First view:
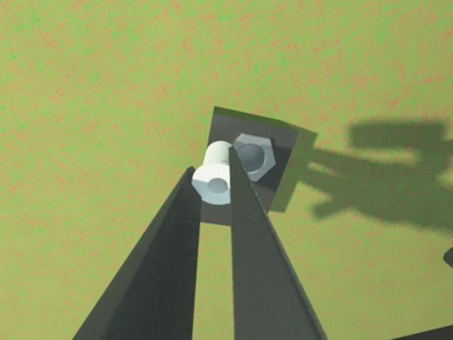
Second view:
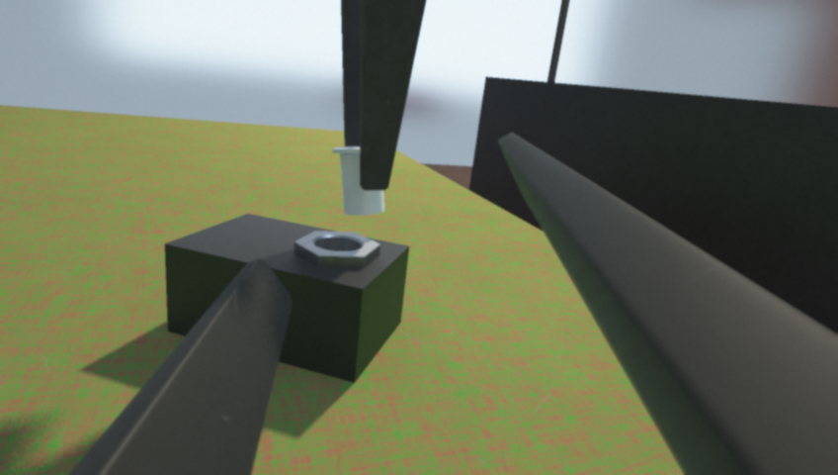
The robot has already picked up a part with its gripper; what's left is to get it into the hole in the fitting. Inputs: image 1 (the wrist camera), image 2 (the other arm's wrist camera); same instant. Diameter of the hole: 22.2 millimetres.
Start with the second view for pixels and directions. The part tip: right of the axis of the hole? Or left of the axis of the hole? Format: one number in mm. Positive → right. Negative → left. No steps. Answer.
11
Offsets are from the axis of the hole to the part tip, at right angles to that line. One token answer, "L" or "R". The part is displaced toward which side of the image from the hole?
R
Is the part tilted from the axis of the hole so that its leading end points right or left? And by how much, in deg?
Right, 8°
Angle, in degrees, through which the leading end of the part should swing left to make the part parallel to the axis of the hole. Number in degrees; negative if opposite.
8
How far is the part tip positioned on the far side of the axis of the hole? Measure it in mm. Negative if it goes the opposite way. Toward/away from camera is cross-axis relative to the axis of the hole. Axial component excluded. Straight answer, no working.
19
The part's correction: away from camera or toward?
Toward the camera.
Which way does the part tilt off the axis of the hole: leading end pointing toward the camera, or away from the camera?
Toward
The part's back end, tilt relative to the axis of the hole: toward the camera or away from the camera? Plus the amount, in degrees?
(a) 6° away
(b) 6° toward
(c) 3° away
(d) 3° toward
a
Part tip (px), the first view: [221, 155]
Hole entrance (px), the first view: [250, 159]
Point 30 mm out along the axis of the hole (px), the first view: [257, 178]
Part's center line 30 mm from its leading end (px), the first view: [218, 183]
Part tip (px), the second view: [364, 211]
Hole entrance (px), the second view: [338, 242]
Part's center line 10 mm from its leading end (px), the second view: [363, 191]
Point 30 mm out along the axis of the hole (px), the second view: [342, 179]
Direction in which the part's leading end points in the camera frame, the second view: [0.04, 0.97, 0.22]
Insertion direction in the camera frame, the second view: [-0.11, 0.95, 0.30]
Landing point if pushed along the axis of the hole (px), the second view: [362, 232]
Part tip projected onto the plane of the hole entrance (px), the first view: [221, 149]
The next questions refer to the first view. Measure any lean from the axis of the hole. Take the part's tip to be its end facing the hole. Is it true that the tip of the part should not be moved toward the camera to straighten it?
Yes
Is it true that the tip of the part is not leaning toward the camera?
No
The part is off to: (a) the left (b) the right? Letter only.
a
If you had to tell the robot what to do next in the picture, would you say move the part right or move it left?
I'd say move it right.
